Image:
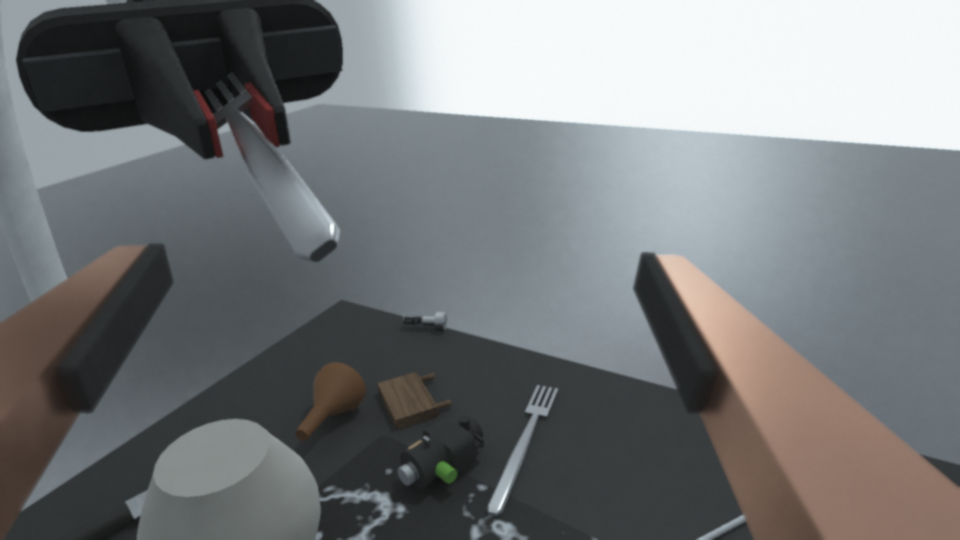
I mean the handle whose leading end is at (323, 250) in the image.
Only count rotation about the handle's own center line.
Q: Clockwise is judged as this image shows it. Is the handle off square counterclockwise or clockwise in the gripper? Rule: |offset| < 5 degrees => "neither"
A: Counterclockwise
